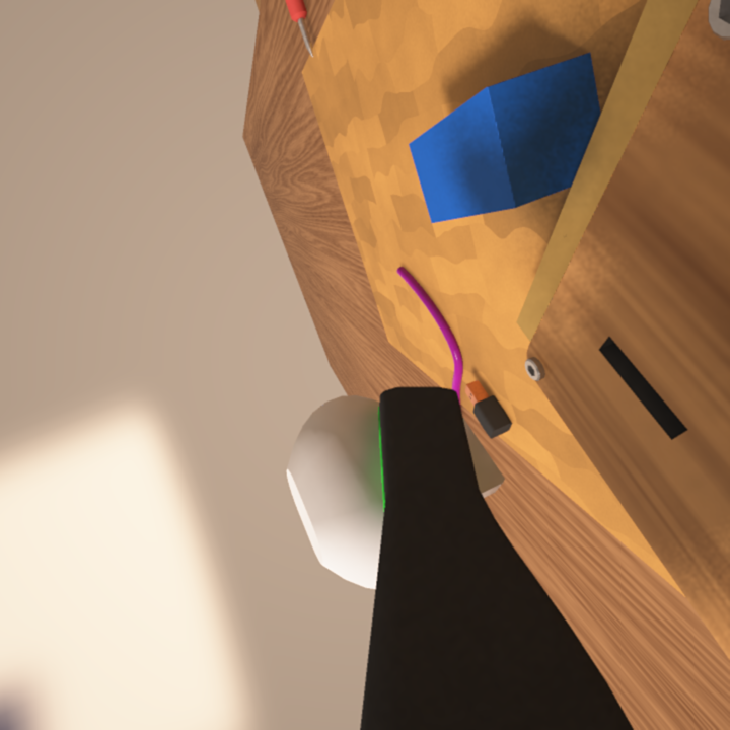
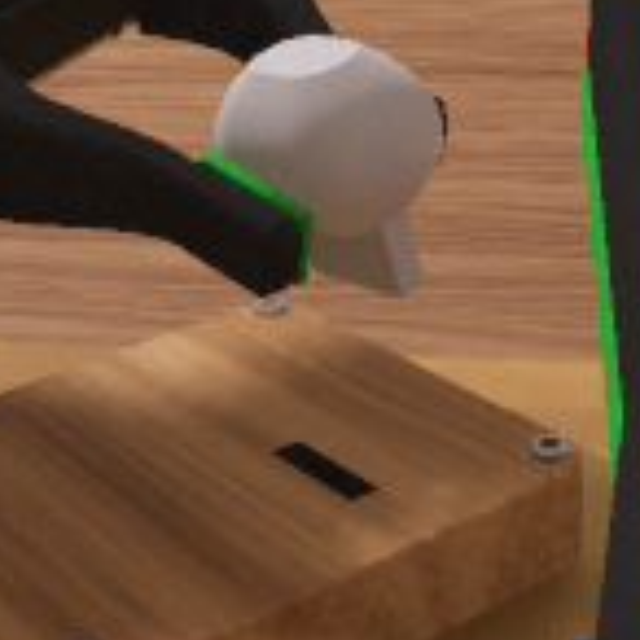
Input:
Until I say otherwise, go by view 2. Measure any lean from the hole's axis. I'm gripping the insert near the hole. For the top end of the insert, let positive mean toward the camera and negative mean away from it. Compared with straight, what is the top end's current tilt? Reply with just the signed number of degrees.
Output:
5
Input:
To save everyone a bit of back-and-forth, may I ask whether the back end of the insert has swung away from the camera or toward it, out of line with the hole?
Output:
Toward
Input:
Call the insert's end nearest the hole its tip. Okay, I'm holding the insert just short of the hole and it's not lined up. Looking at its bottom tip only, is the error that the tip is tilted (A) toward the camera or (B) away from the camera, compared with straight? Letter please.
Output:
B
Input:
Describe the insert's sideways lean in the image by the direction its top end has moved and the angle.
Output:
Left, 11°
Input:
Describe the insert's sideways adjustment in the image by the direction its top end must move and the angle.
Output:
Right, 11°
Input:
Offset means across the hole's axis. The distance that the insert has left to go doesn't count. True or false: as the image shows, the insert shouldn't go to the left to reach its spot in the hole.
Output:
False
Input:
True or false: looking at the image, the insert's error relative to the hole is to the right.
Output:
True
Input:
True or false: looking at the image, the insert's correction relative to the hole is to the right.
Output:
False
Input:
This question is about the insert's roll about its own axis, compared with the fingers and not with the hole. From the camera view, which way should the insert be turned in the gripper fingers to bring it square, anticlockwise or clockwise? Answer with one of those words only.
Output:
anticlockwise
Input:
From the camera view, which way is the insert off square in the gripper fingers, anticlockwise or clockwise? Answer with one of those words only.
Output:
clockwise
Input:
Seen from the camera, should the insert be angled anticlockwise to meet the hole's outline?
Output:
No
